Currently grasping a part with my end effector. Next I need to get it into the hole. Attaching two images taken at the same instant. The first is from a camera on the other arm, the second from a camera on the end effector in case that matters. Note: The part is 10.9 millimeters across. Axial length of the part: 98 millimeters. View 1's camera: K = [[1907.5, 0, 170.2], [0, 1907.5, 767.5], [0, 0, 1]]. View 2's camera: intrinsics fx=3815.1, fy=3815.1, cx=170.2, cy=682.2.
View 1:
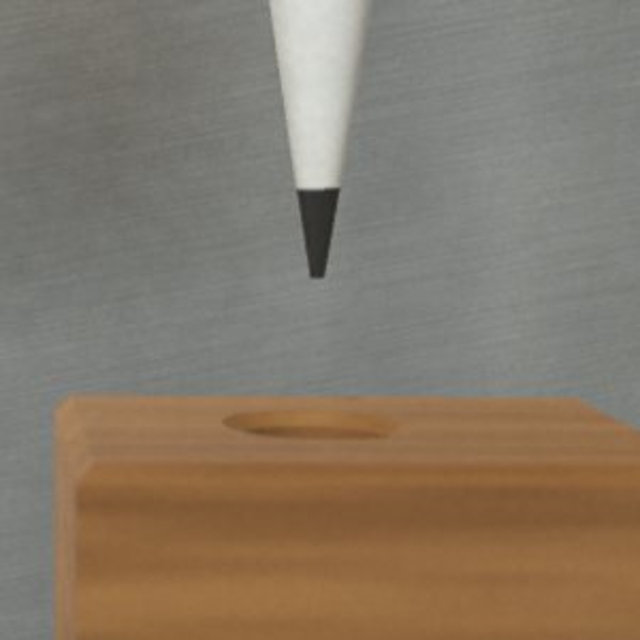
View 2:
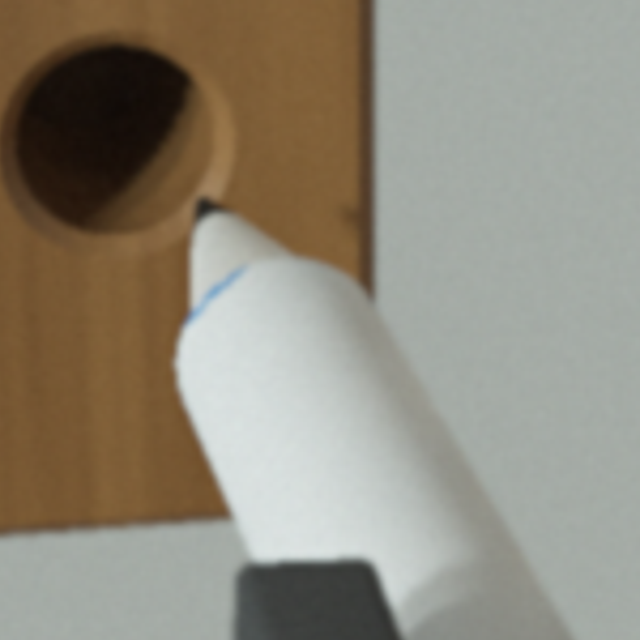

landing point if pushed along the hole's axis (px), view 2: (181, 146)
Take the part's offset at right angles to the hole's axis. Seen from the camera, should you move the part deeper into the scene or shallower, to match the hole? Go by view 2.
Shallower
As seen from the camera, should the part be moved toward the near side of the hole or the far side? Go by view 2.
near
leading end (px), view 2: (203, 205)
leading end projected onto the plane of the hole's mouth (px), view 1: (311, 416)
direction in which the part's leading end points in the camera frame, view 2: [-0.15, -0.42, 0.90]
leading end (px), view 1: (317, 277)
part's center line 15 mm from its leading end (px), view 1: (319, 65)
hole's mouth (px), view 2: (116, 146)
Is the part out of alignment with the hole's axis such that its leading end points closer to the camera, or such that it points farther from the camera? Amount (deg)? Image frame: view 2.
farther, 1.2 degrees
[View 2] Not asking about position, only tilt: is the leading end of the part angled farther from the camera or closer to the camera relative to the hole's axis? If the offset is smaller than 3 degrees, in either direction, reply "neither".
neither
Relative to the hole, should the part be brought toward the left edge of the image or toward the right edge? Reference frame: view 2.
It should be brought toward the left edge.
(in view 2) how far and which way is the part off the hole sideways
3.6 mm right
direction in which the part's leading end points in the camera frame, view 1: [0.01, 0.95, 0.31]
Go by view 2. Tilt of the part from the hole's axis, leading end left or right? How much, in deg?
left, 2.0 degrees
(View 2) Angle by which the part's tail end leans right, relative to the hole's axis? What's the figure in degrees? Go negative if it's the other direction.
2.0
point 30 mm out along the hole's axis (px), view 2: (179, 330)
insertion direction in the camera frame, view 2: [-0.12, -0.45, 0.89]
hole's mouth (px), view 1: (316, 424)
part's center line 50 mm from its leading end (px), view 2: (375, 540)
